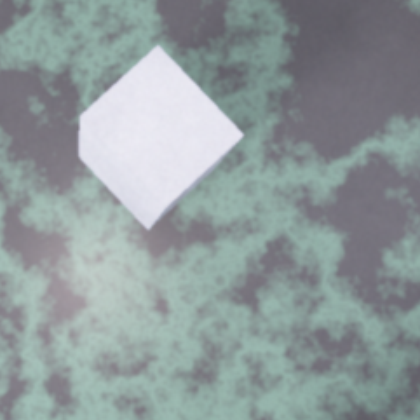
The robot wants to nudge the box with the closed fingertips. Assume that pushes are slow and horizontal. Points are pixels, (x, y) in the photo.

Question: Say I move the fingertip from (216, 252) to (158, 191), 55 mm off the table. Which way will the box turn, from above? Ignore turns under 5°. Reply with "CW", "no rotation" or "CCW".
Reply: CW
